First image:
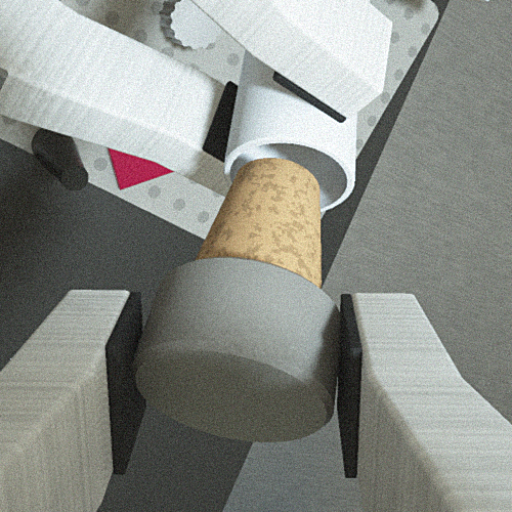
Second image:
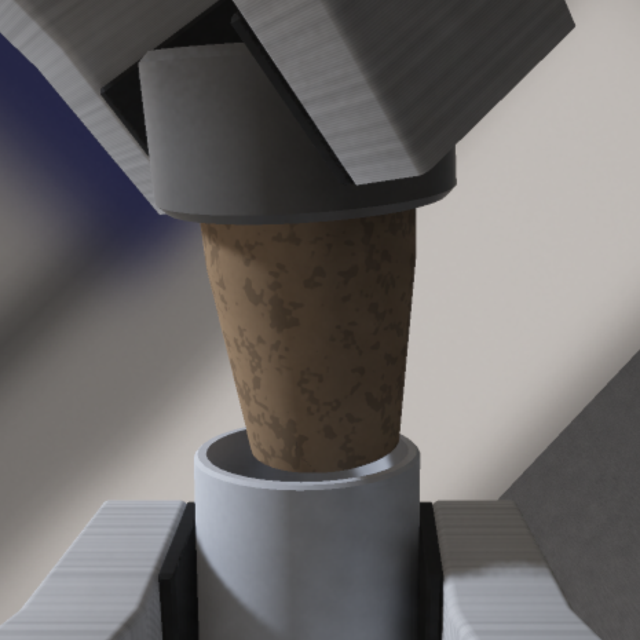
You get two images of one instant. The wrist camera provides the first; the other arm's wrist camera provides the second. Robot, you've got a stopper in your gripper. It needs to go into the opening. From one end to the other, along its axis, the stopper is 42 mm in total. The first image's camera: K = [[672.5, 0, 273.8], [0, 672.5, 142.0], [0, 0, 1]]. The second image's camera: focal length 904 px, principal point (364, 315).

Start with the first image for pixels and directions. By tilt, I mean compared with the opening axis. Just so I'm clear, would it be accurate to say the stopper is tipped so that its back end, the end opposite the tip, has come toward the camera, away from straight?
Yes

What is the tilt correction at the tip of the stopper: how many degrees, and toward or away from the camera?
6° toward the camera

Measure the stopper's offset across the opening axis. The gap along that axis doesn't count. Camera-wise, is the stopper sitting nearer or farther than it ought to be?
farther

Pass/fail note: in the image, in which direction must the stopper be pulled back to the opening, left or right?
Right

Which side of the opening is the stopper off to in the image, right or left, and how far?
Left, 2 mm

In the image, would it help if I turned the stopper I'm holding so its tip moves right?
No

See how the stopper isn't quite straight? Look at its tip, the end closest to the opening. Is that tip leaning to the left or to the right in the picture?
Right
